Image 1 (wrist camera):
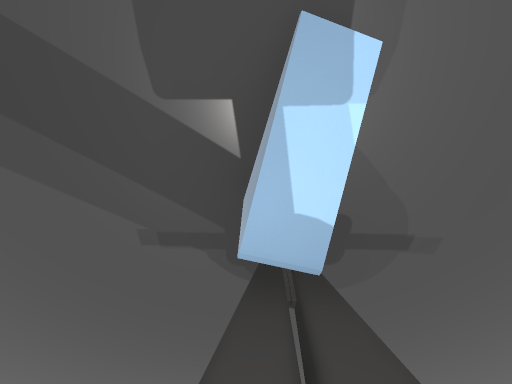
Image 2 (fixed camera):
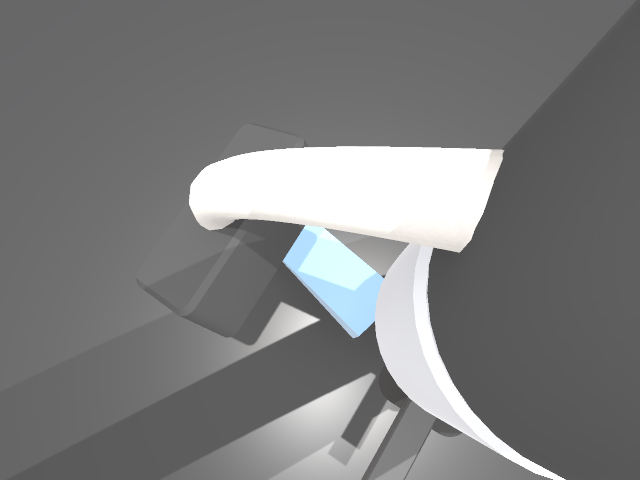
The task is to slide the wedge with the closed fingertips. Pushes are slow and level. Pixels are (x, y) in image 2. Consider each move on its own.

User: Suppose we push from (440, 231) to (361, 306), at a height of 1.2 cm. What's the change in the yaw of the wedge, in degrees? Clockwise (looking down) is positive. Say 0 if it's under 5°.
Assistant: 41

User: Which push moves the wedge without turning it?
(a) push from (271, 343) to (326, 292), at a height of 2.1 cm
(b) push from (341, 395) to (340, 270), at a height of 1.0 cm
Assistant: (a)

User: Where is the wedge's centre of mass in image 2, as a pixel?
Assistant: (340, 282)
